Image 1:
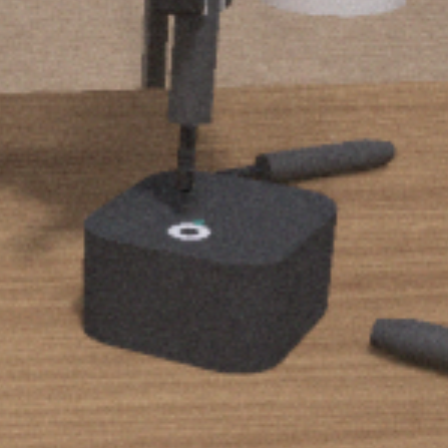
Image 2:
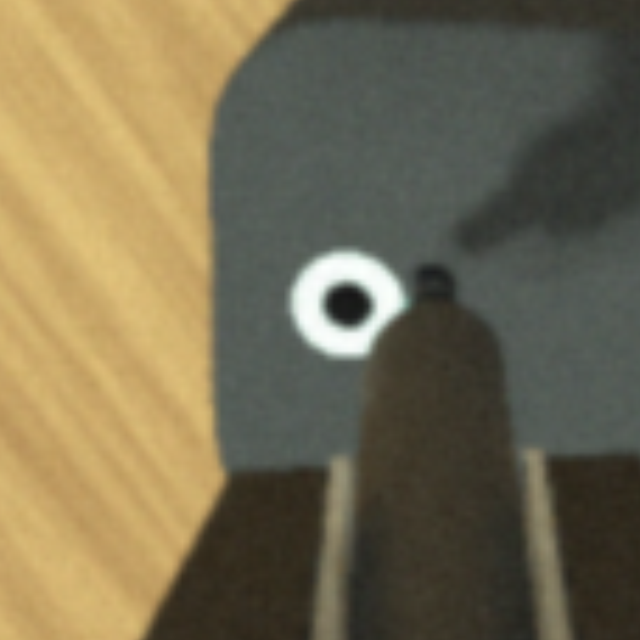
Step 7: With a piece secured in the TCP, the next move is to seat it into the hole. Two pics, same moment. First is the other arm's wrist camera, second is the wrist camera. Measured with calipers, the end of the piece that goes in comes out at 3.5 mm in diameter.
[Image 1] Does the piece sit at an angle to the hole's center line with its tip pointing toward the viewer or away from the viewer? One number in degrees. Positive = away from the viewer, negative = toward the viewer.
-7
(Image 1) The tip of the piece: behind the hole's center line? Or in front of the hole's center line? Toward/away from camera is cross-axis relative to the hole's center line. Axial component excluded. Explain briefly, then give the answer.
Image 1: tip at [183, 190], hole at [189, 231]
Image 2: tip at [431, 283], hole at [348, 305]
Let g be the gap along the axis, d the offset away from image 1's camera, and s the offset to the right in image 1
s ≈ -1.5 mm
In image 1 it looks 8.2 mm out along the axis: 0.93 g + 0.36 d = 8.2
In image 2 it looks -3.4 mm out along the axis: 0.42 g - 0.61 d + 0.68 s = -3.4
Solving: g = 5.8 mm, d = 7.9 mm
=> Behind
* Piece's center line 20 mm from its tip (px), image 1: [191, 91]
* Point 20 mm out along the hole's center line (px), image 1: [194, 134]
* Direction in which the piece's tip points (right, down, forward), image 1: [-0.03, 0.95, 0.32]
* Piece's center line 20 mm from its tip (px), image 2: [435, 407]
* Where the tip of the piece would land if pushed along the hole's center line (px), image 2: [439, 253]
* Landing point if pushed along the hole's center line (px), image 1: [182, 217]
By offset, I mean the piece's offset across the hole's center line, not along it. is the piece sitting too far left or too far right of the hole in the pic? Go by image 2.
too far right
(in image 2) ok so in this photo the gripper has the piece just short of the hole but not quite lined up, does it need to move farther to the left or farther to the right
farther to the left
